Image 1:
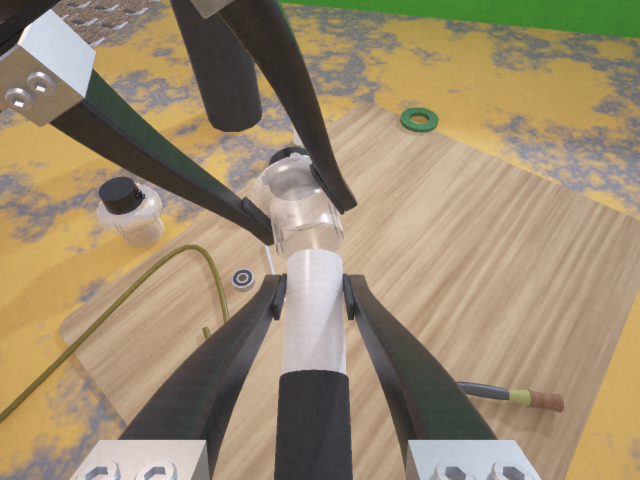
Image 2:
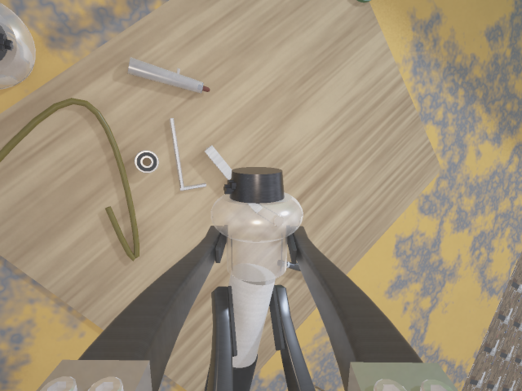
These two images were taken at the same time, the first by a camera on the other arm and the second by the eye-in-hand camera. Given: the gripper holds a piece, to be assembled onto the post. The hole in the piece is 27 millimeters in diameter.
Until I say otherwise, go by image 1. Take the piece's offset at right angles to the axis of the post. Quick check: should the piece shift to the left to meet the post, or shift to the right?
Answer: It should shift to the right.

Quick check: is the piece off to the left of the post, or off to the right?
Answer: It's off to the left.

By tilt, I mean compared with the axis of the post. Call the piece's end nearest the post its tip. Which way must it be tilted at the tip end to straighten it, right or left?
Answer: left

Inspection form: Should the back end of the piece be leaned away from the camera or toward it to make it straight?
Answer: The back end should be leaned 3.0° toward the camera.

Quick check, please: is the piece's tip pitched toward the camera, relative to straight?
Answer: Yes

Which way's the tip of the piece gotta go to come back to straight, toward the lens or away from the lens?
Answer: Away

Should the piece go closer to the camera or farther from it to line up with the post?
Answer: Farther

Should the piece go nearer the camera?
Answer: No
